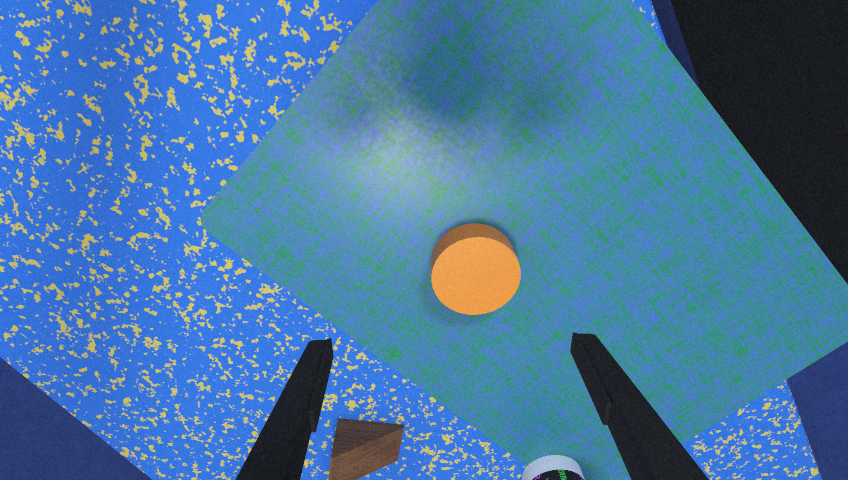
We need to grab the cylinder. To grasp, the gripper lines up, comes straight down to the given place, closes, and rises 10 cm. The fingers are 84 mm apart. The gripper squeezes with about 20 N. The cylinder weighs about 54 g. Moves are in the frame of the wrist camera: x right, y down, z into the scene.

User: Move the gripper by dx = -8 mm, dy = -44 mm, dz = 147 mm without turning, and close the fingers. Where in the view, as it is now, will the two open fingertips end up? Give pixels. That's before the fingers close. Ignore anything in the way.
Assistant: [362, 230] and [490, 227]

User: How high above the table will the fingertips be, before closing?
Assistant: 11 mm

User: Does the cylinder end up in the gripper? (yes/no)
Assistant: no

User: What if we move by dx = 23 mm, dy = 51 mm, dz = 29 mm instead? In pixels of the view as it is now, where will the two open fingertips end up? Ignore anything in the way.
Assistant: [401, 454] and [605, 449]

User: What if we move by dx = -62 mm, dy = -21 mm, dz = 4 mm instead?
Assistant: [163, 285] and [396, 279]

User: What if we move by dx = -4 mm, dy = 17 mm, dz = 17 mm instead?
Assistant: [330, 380] and [547, 375]

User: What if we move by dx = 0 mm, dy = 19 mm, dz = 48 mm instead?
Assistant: [352, 365] and [538, 360]

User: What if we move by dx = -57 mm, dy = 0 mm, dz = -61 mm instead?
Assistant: [29, 406] and [401, 397]

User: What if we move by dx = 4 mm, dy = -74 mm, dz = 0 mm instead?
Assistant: [344, 137] and [582, 132]

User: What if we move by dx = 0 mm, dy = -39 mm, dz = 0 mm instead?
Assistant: [332, 236] and [571, 230]

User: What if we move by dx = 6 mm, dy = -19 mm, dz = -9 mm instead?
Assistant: [346, 296] and [598, 290]
